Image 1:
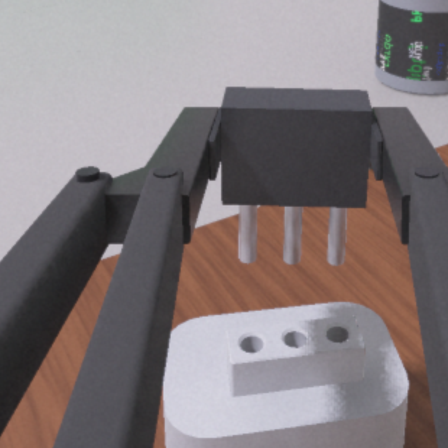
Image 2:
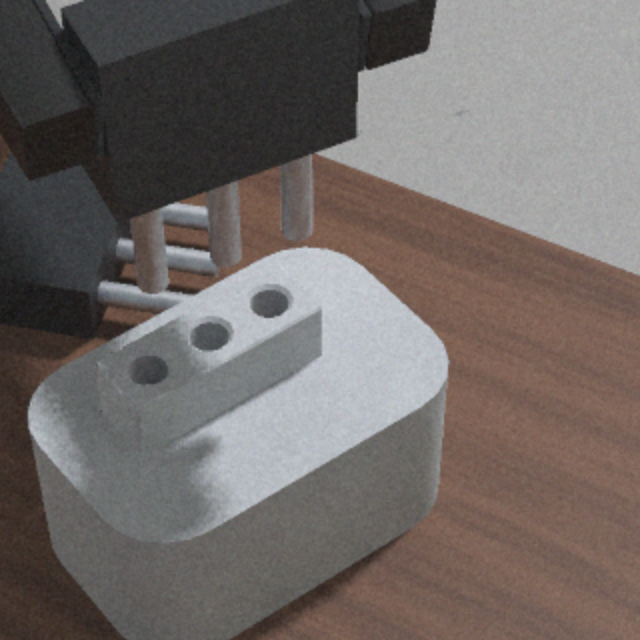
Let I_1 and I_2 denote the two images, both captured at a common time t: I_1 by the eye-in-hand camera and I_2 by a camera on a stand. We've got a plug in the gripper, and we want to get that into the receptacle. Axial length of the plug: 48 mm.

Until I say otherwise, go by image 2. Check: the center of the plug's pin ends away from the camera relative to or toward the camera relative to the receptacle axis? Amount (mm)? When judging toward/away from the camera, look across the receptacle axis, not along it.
Toward, 4.6 mm
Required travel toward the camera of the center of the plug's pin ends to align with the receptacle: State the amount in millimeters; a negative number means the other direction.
-4.6
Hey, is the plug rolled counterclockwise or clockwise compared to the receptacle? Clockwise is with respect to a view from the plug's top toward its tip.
Clockwise
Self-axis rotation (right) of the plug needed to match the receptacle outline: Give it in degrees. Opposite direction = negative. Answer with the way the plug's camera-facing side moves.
10.6
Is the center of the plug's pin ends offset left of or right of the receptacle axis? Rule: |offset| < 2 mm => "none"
Right
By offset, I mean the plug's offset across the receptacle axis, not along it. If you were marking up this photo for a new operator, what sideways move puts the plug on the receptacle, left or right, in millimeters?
Left, 3.3 mm
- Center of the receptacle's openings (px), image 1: [295, 337]
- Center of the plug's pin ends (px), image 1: [292, 259]
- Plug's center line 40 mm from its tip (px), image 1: [295, 125]
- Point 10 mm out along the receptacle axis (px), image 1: [296, 307]
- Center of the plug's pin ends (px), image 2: [225, 256]
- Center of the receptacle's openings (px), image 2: [209, 333]
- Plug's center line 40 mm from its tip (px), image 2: [212, 40]
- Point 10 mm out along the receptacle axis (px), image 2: [206, 289]
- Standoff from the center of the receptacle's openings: 21.3 mm
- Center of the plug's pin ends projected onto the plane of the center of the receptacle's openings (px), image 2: [231, 353]
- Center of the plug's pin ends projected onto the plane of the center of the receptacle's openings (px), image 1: [290, 323]
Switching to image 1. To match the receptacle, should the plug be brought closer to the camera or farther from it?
Closer
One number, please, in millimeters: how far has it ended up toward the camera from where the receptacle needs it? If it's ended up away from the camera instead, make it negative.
-5.5 mm
